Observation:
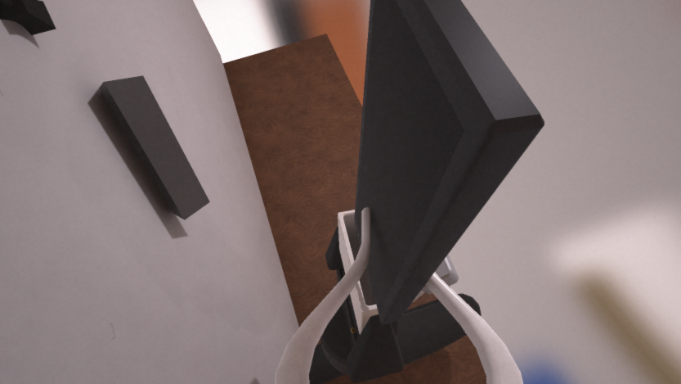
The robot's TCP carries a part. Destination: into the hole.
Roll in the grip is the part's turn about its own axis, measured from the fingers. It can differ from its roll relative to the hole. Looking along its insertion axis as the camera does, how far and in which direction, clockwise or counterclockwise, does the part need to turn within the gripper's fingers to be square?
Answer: It needs to turn 13° clockwise in the fingers.
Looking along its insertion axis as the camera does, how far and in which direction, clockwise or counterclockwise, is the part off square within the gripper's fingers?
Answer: It's 13° counterclockwise off square in the fingers.
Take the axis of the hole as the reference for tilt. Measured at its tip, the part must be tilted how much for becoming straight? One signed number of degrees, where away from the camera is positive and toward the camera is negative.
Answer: -7°
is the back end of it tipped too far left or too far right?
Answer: right
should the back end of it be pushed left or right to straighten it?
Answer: left
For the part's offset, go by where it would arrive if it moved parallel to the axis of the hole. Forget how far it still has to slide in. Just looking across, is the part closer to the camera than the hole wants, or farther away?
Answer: closer
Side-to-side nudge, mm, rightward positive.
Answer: -8 mm
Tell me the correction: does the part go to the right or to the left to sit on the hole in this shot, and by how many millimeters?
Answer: To the left, 8 millimeters
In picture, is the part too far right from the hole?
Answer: Yes
